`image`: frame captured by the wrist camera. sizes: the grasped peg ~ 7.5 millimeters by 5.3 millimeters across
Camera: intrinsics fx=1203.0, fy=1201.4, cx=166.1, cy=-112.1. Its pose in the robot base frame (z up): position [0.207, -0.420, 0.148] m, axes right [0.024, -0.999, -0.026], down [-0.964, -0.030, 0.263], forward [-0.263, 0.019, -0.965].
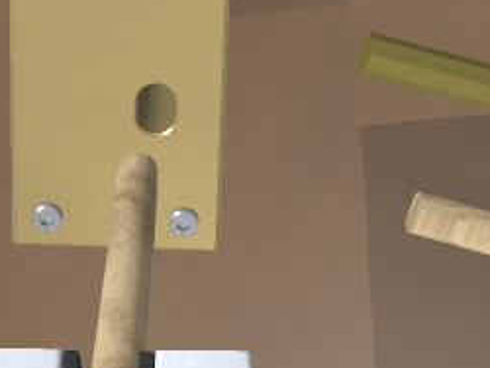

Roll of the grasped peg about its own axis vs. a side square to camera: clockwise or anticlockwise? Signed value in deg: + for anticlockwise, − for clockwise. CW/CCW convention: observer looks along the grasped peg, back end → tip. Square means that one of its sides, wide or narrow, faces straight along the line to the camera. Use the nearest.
5.9

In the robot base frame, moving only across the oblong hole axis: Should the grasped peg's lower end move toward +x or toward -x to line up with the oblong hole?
+x

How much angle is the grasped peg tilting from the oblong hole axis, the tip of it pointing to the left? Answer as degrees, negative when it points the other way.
0.0

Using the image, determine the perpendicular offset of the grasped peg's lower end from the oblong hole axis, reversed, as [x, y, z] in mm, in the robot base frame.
[2.8, -1.8, 0.0]

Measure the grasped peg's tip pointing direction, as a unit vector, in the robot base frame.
[0.00, 0.00, -1.00]

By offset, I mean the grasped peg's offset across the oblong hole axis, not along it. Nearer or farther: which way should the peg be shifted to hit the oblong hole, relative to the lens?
Nearer

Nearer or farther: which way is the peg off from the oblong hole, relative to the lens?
Farther

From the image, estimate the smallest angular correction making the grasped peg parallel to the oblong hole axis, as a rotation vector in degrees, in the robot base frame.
[0, 0, 0]

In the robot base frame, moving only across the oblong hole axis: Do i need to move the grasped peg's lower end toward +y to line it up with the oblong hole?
no

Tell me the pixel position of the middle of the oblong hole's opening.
(156, 109)

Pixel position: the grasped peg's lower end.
(138, 178)

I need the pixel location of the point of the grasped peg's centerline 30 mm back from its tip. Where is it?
(124, 314)

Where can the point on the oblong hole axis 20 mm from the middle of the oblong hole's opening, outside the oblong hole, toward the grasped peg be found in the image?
(150, 178)

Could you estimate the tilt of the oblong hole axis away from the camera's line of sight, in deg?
25.8°

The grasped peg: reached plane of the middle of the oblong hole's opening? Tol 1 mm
no

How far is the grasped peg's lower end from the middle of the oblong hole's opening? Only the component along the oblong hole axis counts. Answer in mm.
15.0 mm

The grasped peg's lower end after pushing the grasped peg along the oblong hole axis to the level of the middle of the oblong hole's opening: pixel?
(143, 127)

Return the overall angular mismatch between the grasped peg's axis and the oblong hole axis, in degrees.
0.0°
